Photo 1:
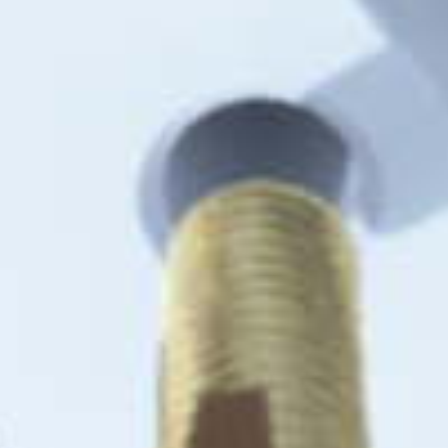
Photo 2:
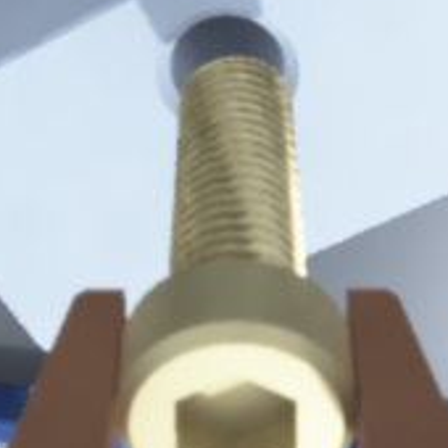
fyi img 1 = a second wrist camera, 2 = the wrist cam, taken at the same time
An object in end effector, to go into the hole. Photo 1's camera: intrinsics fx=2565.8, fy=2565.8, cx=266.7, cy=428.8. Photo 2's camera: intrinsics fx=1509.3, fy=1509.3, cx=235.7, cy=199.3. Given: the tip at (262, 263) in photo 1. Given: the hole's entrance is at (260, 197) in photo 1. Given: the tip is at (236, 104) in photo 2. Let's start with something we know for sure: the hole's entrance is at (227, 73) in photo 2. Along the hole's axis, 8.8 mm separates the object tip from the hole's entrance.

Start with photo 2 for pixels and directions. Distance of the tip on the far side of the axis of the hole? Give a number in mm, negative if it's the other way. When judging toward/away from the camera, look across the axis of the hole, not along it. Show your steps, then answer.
Photo 2: tip at (236, 104), hole at (227, 73)
Photo 1: tip at (262, 263), hole at (260, 197)
Let g be the gap along the axis, d the offset away from photo 2's camera, and s the offset to the right in photo 2
s ≈ 1.3 mm
In photo 2 it looks 4.2 mm out along the axis: 0.48 g + 0.88 d - 0.01 s = 4.2
In photo 1 it looks 0.2 mm across the axis (right is positive): -0.99 d + 0.12 s = 0.2
Solving: g = 8.9 mm, d = 0.0 mm
So: 0.0

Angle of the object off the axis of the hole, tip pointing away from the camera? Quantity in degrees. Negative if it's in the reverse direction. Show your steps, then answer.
If it were straight, the object would be seen about 30° from end-on
It's seen about 30° from end-on
Its rear end leans 30 - 30 = 0°
So: 0

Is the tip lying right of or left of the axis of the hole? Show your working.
Tip at (236, 104), hole at (227, 73)
Gap along the axis ≈ 8.8 mm
Pushed straight in, it lands at (236, 73)
Its miss has a component of 8.9 px right
Scale that way ≈ 7.06 px/mm
Offset = 8.9 / 7.06 = 1.3 mm
So: Right

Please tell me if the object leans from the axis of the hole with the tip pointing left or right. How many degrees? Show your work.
Tip at (236, 104)
50 mm back along its center line: (236, 334)
If it were straight, that would be at (236, 334)
The difference has a component of 0.0 px right
At about 9.15 px/mm, that's 0.0 / 9.15 = 0.0 mm
Its rear end leans asin(0.0 / 50) = 0° that way
So: 0°
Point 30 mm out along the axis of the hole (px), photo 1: (259, 393)
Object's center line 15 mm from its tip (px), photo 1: (261, 363)
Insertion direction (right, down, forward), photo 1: [0.00, -0.55, 0.83]
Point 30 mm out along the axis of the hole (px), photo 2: (226, 189)
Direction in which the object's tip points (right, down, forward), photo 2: [0.00, -0.55, 0.83]
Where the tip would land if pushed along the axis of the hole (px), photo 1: (262, 211)
